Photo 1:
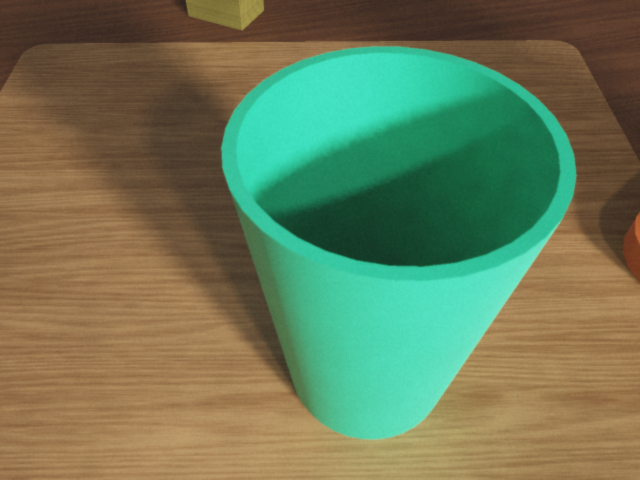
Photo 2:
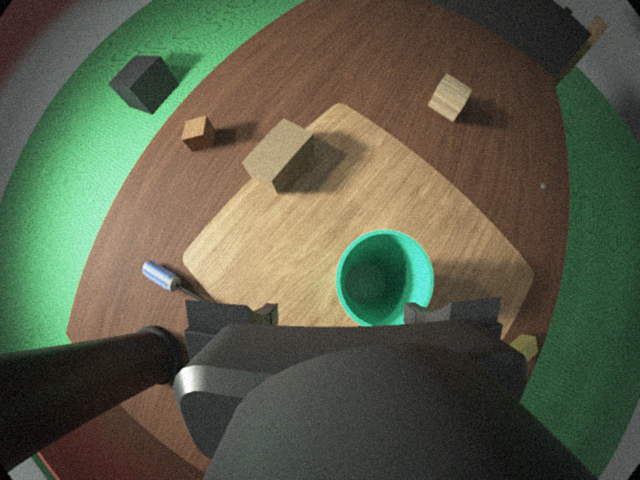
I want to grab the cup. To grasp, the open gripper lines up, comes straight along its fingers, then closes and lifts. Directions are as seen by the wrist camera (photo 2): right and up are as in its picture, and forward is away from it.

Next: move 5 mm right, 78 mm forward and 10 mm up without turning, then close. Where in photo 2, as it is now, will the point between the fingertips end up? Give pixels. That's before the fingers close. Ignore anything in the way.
(339, 275)

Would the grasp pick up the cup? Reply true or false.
true

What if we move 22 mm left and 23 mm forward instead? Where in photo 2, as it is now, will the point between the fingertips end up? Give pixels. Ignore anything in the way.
(304, 303)

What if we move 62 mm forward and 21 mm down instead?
(335, 315)

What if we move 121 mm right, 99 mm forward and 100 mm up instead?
(446, 184)

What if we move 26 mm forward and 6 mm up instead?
(338, 293)
